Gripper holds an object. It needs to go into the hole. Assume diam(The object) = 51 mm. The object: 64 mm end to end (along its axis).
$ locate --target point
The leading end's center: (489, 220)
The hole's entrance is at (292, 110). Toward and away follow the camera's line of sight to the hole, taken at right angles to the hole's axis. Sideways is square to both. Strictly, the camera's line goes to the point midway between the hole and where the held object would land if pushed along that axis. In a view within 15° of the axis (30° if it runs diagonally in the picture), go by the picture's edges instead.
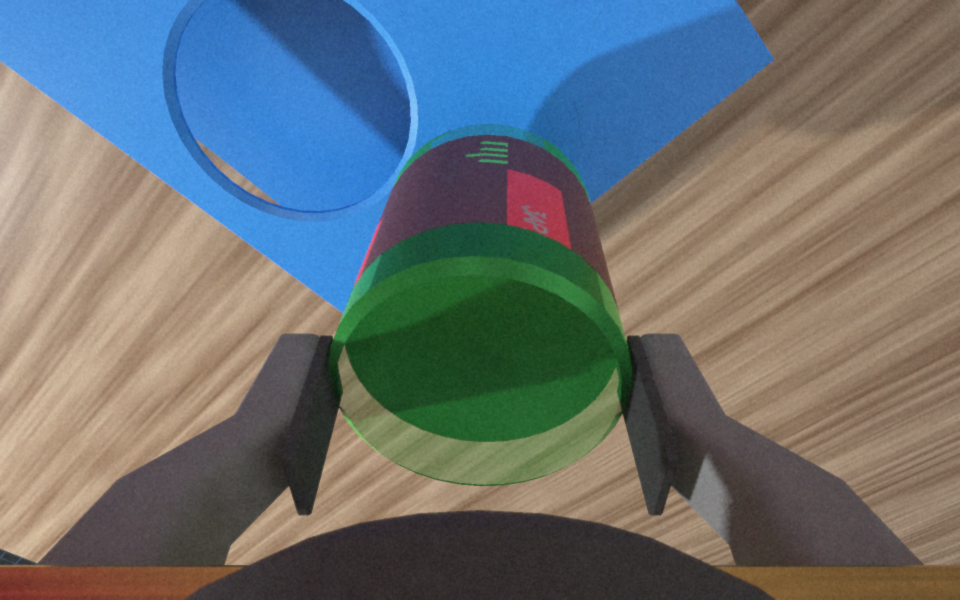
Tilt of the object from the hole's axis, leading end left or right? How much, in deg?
Right, 2.0°

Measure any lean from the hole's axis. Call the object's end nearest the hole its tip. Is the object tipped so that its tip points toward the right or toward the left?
Its tip points toward the right.

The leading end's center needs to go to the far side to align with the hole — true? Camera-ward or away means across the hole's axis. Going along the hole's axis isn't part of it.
No

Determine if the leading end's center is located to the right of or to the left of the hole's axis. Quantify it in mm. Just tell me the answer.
Right, 55.4 mm

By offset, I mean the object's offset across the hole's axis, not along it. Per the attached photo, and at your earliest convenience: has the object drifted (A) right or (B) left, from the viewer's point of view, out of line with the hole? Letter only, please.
A

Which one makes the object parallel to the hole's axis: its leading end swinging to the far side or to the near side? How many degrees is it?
Near side, 0.6°

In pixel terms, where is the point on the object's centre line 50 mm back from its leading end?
(481, 342)

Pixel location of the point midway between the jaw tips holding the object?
(480, 363)

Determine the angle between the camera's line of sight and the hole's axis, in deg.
24.9°

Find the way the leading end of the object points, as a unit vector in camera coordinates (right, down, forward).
[0.04, -0.56, 0.82]

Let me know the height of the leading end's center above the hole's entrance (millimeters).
17.2 mm

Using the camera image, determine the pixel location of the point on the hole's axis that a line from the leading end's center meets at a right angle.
(273, 134)

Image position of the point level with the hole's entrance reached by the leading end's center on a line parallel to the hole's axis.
(489, 190)
